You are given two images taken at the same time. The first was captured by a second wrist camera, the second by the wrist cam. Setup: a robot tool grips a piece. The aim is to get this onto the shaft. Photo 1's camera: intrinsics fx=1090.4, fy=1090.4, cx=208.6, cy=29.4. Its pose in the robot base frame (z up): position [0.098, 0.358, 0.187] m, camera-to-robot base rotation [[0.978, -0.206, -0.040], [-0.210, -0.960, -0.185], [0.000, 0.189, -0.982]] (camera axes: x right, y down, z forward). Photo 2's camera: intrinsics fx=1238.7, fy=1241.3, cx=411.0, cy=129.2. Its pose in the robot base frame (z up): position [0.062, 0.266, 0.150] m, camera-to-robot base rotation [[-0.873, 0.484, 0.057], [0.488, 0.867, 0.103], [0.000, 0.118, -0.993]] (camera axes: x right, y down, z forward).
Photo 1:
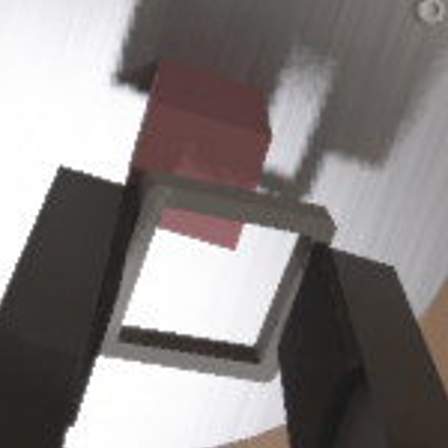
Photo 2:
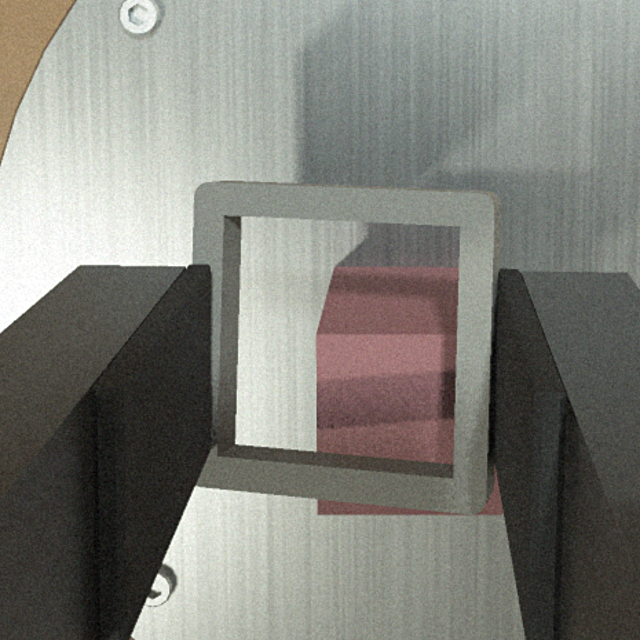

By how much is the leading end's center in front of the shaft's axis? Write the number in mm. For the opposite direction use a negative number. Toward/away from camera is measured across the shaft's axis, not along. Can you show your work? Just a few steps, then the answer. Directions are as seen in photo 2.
Photo 2: leading end at (350, 335), shaft at (410, 425)
Photo 1: leading end at (208, 270), shaft at (194, 177)
Let g be the gap along the axis, d the offset away from photo 2's camera, and s the offset to the right in photo 2
s ≈ -6.7 mm
In photo 2 it looks -8.5 mm out along the axis: 0.35 g + 0.94 d + 0.07 s = -8.5
In photo 1 it looks 13.9 mm out along the axis: 0.32 g - 0.9 d - 0.31 s = 13.9
Solving: g = 6.3 mm, d = -10.9 mm
Answer: 10.9
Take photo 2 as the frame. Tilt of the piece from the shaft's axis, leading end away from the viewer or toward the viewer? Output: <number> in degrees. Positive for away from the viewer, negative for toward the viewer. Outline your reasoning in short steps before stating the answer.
Leading end at (350, 335)
10 mm back along its center line: (319, 353)
If it were straight, that would be at (344, 367)
The difference has a component of 10.8 px toward the viewer
At about 10.81 px/mm, that's 10.8 / 10.81 = 1.0 mm
Its tail end leans asin(1.0 / 10) = 6° that way, so its leading end points away from the viewer
Answer: 6
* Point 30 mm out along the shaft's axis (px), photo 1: (190, 252)
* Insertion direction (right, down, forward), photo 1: [0.00, -0.19, 0.98]
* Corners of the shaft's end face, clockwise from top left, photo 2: (316, 334), (504, 334), (502, 515), (317, 515)
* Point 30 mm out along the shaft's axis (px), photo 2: (409, 558)
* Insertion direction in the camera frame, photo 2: [0.00, -0.12, 0.99]
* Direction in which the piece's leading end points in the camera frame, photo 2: [0.23, 0.00, 0.97]
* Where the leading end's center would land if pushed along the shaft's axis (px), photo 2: (353, 318)
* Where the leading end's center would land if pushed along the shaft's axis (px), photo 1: (208, 254)
